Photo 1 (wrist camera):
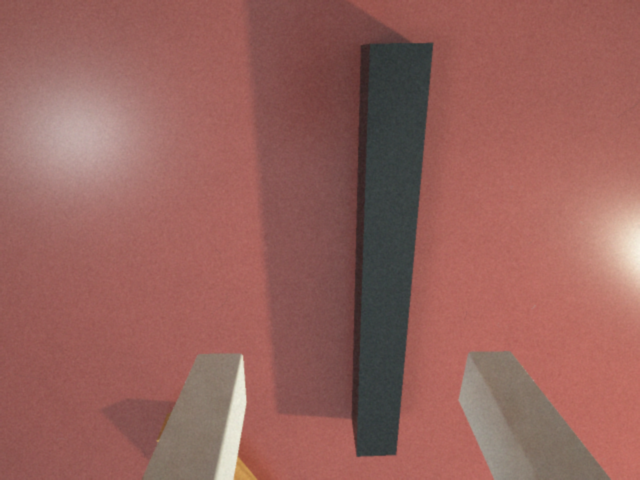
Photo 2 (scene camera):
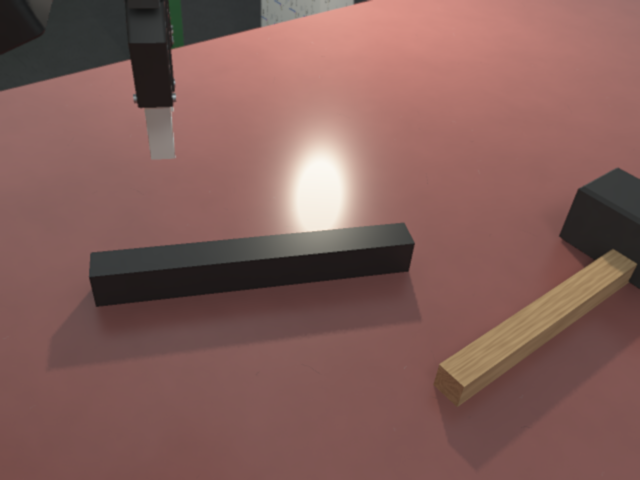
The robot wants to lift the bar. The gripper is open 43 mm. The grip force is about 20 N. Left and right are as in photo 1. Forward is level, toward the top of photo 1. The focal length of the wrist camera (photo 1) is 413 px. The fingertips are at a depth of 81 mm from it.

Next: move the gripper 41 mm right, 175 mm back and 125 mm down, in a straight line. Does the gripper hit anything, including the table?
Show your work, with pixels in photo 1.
Path of the gripper's tip: [355, 378] to [386, 448]
Height above the table: 156 mm to 31 mm
Nothing is in the way.
Answer: No.

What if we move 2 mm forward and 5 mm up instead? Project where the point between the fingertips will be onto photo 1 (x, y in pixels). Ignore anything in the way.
[358, 392]

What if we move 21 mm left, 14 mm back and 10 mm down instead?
[256, 397]

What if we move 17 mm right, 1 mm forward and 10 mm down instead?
[428, 339]

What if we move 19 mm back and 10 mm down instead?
[347, 412]

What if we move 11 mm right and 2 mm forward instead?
[409, 368]

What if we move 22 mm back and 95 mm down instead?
[328, 260]

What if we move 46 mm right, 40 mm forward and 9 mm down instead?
[611, 165]

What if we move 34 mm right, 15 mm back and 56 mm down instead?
[434, 291]
